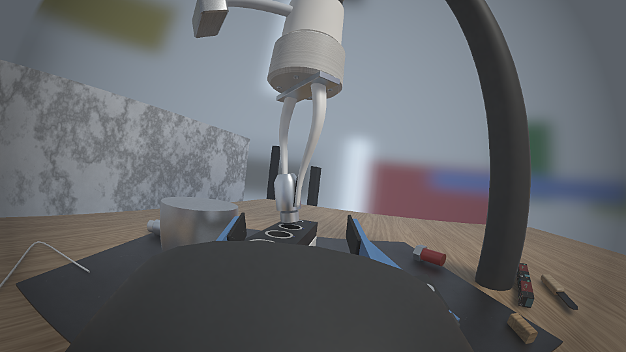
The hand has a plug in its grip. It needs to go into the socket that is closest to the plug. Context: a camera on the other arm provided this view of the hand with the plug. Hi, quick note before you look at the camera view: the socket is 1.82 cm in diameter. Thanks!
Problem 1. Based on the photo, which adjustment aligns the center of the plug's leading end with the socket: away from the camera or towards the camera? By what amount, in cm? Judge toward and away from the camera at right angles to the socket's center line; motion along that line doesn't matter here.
Can't tell exactly from this view: probably between 1.90 cm towards and 0.10 cm towards. I'd look again from closer, or from another side.
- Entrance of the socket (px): (290, 226)
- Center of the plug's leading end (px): (290, 223)
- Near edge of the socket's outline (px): (290, 228)
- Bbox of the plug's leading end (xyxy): [283, 221, 296, 224]
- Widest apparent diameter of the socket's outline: 20 px
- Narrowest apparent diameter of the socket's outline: 4 px
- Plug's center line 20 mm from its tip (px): (288, 202)
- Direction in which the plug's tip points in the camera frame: [0.08, 1.00, 0.03]
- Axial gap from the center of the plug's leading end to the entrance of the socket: 0.20 cm
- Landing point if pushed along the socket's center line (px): (290, 225)
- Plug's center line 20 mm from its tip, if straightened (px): (292, 202)
